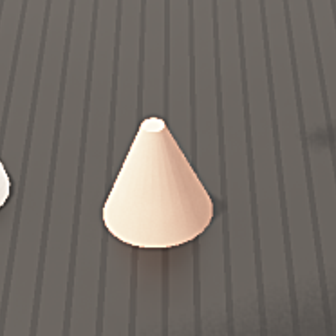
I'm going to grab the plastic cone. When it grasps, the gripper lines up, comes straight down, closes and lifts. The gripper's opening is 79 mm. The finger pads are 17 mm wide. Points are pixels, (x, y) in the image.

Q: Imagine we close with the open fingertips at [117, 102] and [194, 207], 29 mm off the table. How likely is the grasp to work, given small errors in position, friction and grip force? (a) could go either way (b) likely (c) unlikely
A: b
